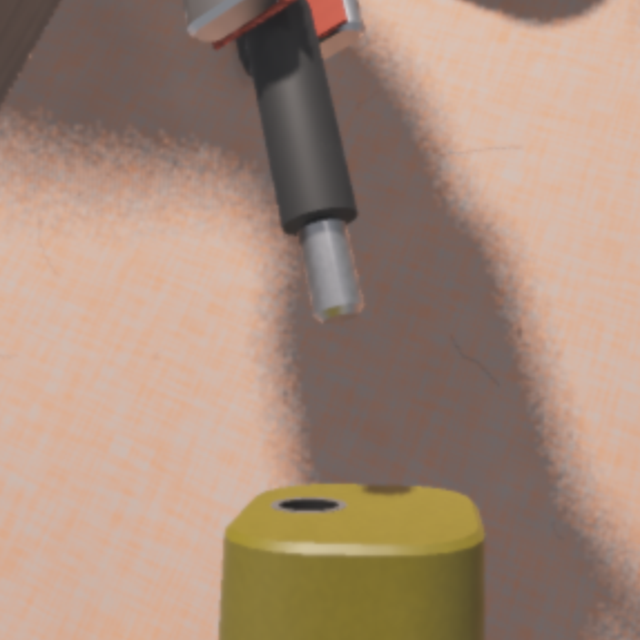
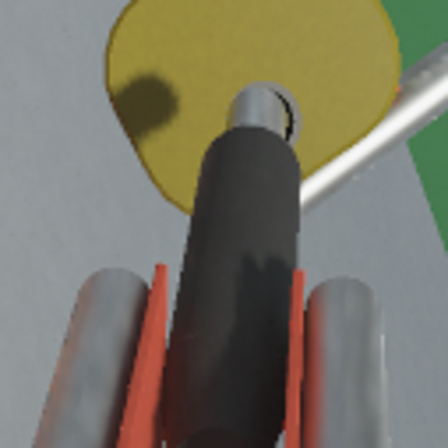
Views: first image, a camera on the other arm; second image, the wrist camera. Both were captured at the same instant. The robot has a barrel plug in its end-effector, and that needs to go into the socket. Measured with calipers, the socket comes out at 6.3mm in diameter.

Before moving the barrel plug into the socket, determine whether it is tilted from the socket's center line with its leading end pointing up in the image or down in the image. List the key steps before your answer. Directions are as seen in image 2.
Leading end at [257, 113]
30 mm back along its center line: [234, 317]
If it were straight, that would be at [242, 175]
The difference has a component of 146.7 px down in the image
At about 15.8 px/mm, that's 146.7 / 15.8 = 9.3 mm
Its rear end leans asin(9.3 / 30) = 18° that way, so its leading end points up in the image
=> Up
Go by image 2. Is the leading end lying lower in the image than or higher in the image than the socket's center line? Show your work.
Leading end at [257, 113], socket at [263, 121]
Gap along the axis ≈ 19.1 mm
Pushed straight in, it lands at [264, 86]
Its miss has a component of 35.7 px up in the image
Scale that way ≈ 10.48 px/mm
Offset = 35.7 / 10.48 = 3.4 mm
=> Higher
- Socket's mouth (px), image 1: [308, 505]
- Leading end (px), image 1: [340, 318]
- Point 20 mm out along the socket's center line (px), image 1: [316, 309]
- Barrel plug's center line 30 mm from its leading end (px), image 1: [288, 73]
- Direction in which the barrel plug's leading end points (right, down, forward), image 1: [0.23, 0.90, -0.37]
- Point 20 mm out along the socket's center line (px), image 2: [256, 155]
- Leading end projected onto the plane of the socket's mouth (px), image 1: [334, 509]
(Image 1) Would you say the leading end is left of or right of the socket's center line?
Right
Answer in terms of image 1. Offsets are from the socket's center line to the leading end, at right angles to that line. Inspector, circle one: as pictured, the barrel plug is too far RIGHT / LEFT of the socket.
Right
